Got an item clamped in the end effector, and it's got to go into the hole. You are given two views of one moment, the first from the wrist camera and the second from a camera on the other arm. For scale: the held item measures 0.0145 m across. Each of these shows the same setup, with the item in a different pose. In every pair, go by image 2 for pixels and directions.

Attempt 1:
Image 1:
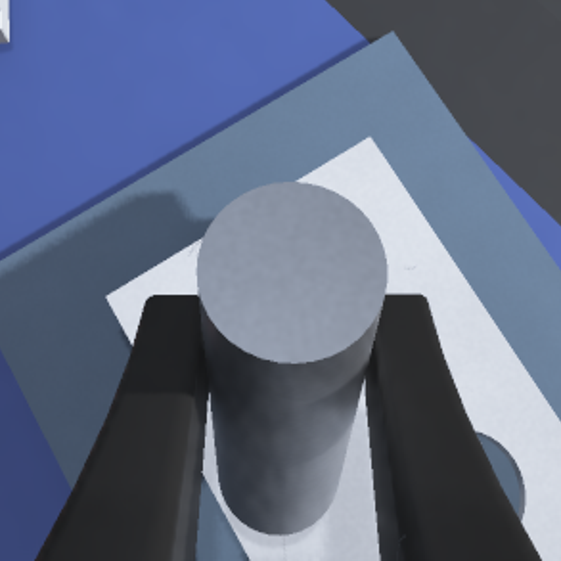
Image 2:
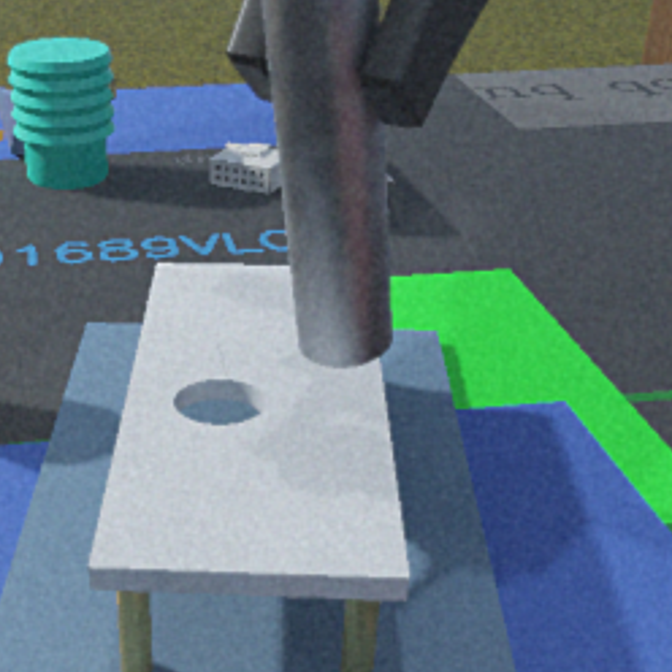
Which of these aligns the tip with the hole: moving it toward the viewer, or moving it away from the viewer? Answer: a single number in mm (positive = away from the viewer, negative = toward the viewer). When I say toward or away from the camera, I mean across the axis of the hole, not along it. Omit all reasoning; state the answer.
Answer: 14.9
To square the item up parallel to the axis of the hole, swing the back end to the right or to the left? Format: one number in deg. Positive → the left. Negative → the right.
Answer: -7
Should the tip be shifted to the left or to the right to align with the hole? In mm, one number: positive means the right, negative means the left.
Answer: -20.0
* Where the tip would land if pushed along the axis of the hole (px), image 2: [337, 450]
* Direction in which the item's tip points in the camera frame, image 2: [0.15, 0.72, 0.67]
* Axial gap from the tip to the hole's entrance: 20.1 mm

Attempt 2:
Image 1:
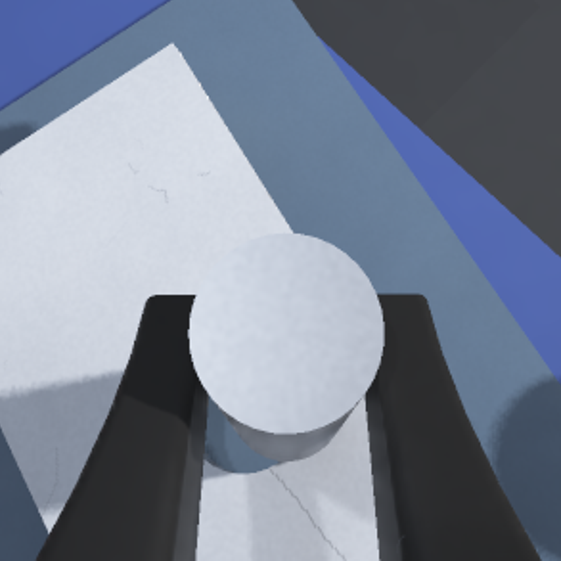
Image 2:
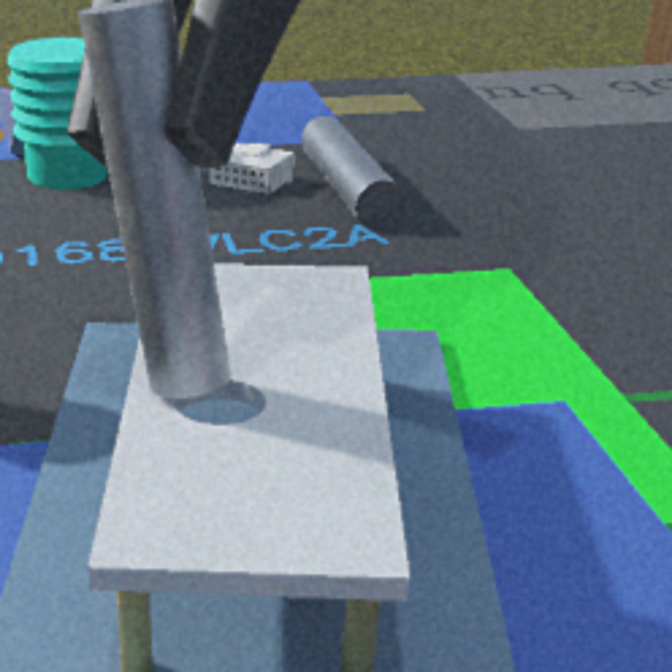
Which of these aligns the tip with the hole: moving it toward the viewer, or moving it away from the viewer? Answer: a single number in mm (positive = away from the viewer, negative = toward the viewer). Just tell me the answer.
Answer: -3.0
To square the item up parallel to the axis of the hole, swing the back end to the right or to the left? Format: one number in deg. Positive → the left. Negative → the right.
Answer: -9
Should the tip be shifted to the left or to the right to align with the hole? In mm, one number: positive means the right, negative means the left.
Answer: 5.1
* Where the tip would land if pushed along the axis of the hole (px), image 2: [190, 393]
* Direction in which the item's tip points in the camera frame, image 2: [0.16, 0.88, 0.45]
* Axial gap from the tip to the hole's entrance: 2.3 mm

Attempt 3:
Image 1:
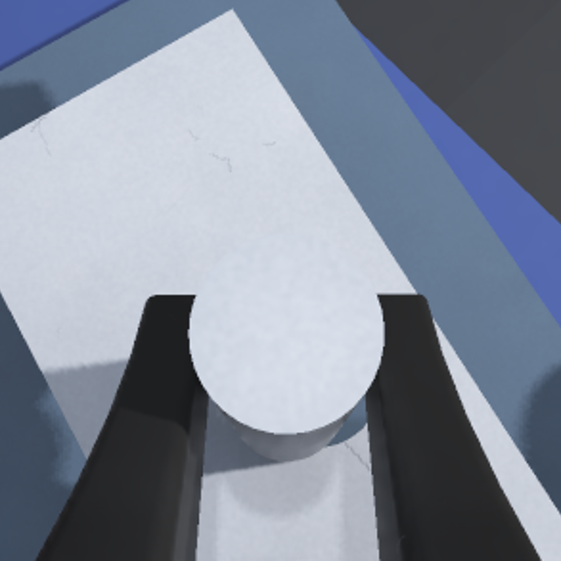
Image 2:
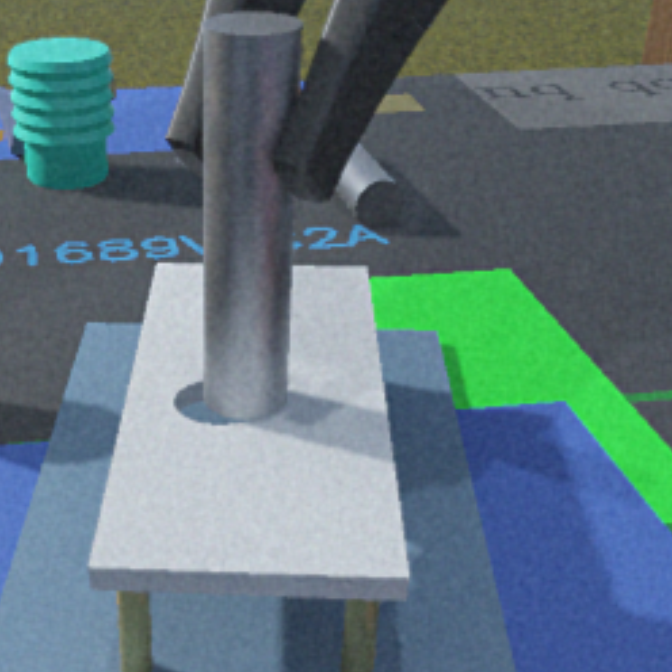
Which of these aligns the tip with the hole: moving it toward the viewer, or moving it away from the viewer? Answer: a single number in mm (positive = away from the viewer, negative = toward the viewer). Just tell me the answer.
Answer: 0.0
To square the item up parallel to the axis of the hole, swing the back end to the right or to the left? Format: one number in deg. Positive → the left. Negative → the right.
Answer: 0
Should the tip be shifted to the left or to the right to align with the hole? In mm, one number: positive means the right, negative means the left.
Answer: -4.4
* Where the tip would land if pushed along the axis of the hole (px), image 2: [245, 401]
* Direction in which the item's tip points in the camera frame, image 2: [0.01, 0.83, 0.56]
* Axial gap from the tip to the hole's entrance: 0.7 mm

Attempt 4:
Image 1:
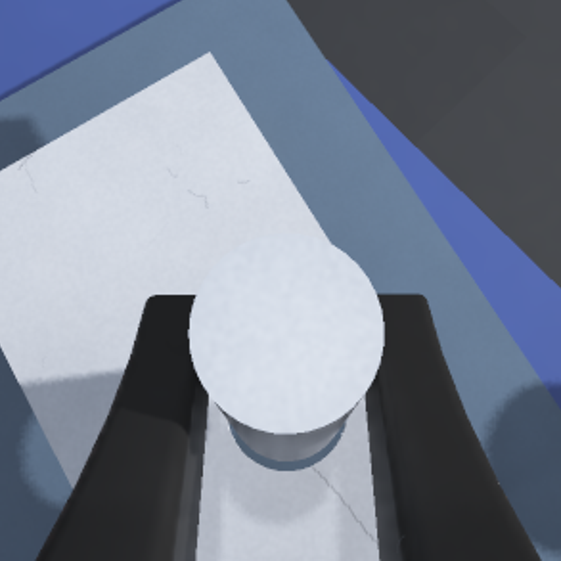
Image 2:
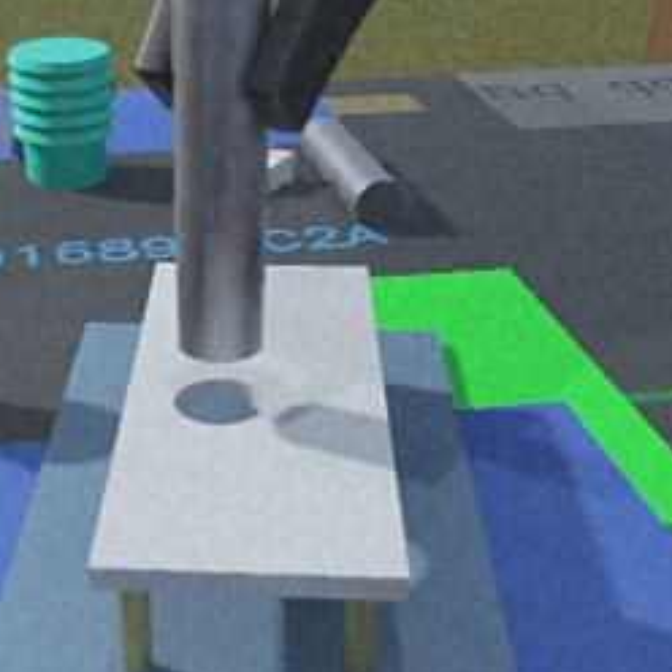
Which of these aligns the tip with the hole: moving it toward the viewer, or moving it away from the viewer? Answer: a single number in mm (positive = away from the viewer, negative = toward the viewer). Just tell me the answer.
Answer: 0.0
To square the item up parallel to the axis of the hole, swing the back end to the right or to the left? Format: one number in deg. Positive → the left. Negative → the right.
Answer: 0
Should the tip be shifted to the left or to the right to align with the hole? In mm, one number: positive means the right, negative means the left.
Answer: 0.0
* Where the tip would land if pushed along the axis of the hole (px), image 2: [219, 401]
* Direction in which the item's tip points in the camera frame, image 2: [0.01, 0.83, 0.56]
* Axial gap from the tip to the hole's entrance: 11.2 mm

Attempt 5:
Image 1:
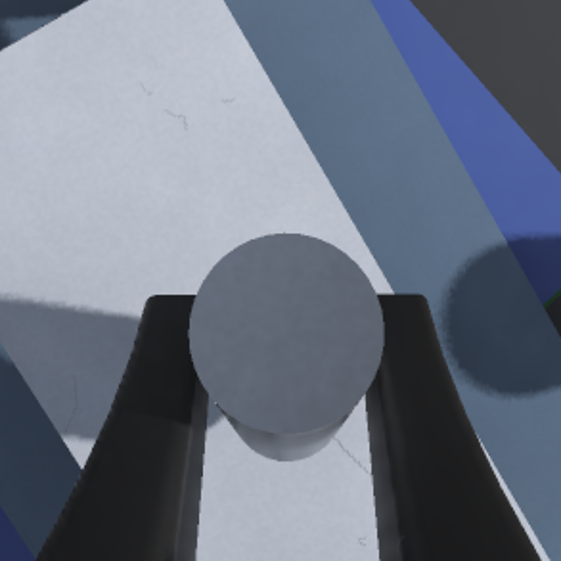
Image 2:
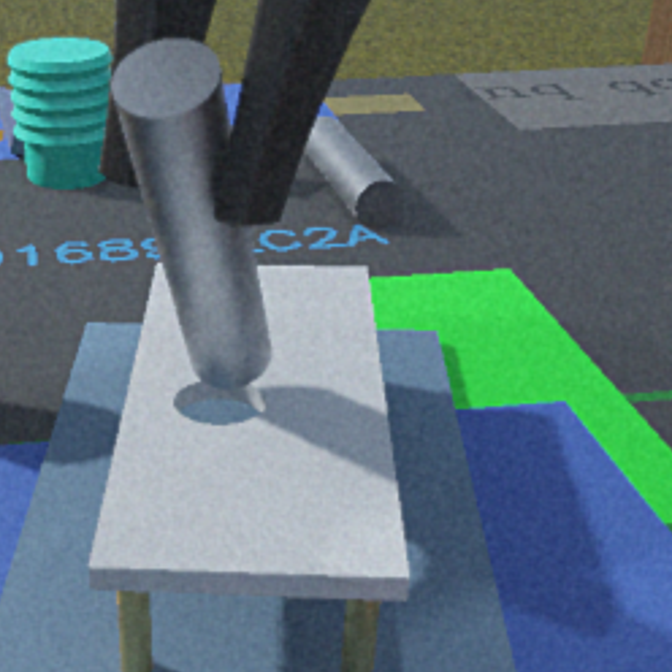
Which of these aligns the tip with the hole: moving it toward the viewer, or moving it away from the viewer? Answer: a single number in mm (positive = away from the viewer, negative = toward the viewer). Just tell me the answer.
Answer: -5.7
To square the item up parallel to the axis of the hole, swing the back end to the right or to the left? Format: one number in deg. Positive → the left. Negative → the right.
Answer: -8
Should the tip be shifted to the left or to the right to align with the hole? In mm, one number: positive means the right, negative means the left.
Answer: -1.9
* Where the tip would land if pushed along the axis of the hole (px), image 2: [230, 385]
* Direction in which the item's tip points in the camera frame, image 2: [0.17, 0.48, 0.86]
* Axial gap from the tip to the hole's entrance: 6.1 mm

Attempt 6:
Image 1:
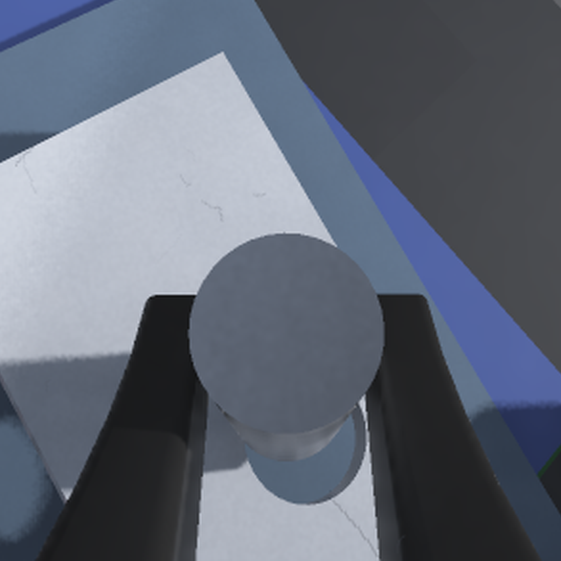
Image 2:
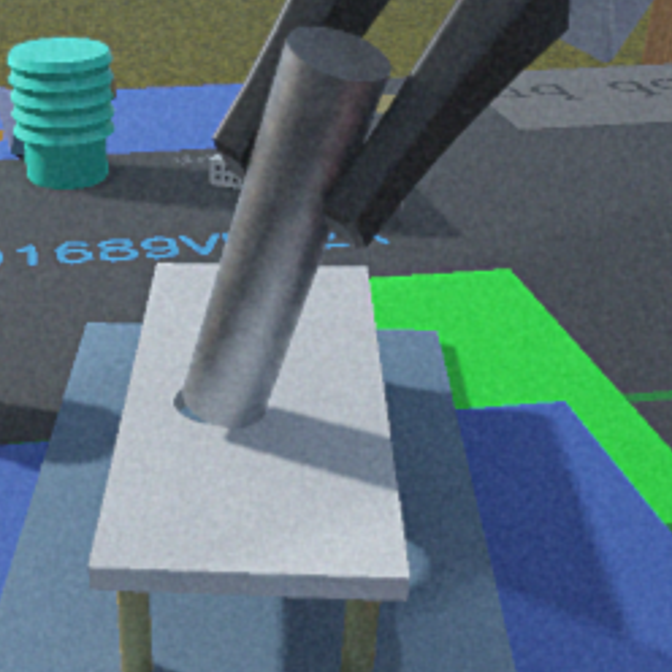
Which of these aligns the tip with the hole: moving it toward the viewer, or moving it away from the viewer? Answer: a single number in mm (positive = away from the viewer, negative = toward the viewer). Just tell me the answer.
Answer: 5.4
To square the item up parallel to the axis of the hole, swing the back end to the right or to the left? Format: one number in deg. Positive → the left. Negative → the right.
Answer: 14
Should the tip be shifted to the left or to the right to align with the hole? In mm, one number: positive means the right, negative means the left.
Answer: -0.7
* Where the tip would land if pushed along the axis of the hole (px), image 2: [223, 417]
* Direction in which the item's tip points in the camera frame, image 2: [-0.23, 0.68, 0.69]
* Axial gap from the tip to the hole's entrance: 3.6 mm
